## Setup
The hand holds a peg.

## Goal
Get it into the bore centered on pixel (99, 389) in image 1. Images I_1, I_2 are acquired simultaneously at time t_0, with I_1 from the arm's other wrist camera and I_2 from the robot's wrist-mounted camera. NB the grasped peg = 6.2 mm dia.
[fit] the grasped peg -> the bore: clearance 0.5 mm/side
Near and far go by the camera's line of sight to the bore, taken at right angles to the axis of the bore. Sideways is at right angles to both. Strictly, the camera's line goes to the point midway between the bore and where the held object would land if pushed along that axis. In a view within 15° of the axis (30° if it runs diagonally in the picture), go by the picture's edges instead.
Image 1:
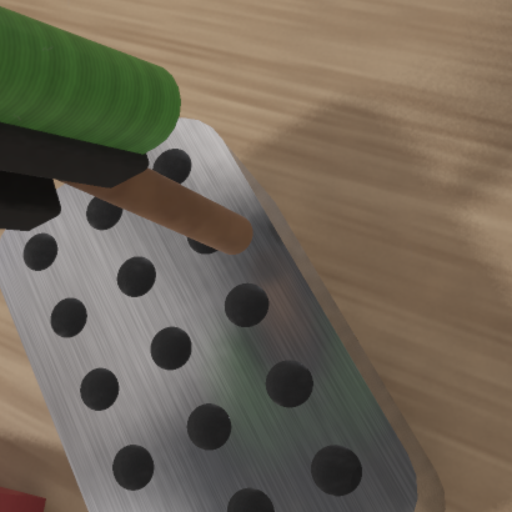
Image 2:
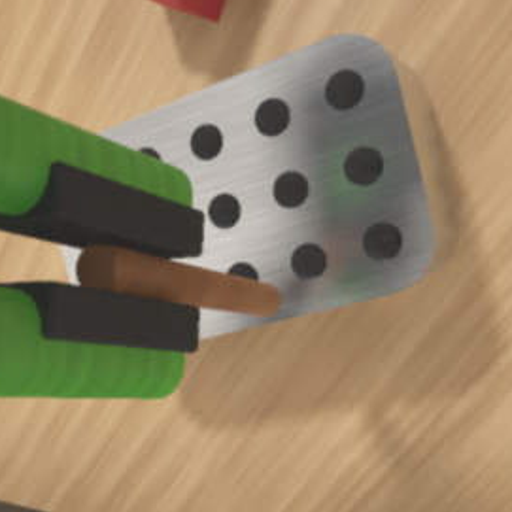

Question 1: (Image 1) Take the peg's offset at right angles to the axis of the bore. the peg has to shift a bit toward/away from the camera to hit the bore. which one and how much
away, 10.9 mm

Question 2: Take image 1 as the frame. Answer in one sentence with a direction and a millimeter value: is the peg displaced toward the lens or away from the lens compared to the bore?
It is displaced 10.9 mm toward the lens.

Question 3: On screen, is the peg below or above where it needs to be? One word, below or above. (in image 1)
above

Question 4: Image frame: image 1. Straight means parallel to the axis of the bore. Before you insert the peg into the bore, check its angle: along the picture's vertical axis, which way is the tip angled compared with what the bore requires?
Up

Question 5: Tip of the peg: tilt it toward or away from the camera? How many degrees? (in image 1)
Away, 7°

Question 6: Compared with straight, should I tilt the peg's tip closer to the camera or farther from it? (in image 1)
Farther from the camera.
